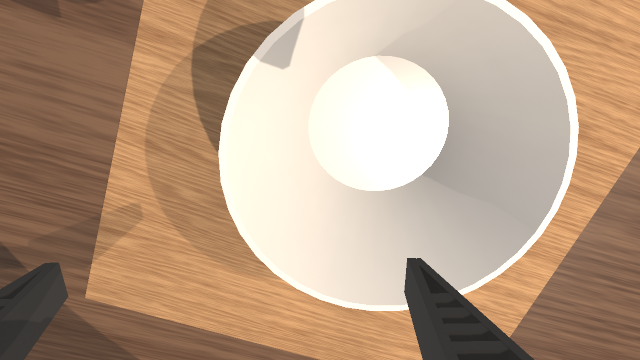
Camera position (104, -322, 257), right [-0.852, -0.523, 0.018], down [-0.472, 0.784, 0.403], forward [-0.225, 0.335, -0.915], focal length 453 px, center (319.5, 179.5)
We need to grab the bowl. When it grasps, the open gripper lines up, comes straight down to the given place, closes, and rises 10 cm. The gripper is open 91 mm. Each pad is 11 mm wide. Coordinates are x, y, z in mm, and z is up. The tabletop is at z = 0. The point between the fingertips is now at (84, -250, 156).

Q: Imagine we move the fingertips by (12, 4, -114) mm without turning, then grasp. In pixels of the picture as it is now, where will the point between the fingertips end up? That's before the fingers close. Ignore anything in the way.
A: (246, 134)

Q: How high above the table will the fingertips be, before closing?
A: 43 mm

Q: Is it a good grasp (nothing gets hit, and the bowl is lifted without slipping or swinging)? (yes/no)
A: no

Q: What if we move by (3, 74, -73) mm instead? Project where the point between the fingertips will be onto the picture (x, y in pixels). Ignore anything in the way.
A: (181, 293)

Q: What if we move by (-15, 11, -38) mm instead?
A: (275, 254)

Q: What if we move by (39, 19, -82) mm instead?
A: (162, 154)
